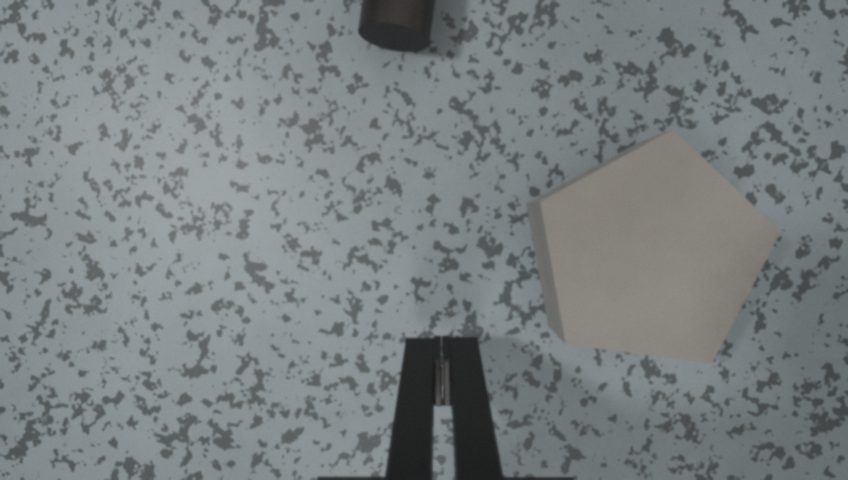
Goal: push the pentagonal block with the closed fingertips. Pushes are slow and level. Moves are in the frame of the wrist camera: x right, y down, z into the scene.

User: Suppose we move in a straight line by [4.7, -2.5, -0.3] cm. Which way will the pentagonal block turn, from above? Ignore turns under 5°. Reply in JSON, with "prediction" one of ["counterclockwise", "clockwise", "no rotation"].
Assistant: {"prediction": "no rotation"}
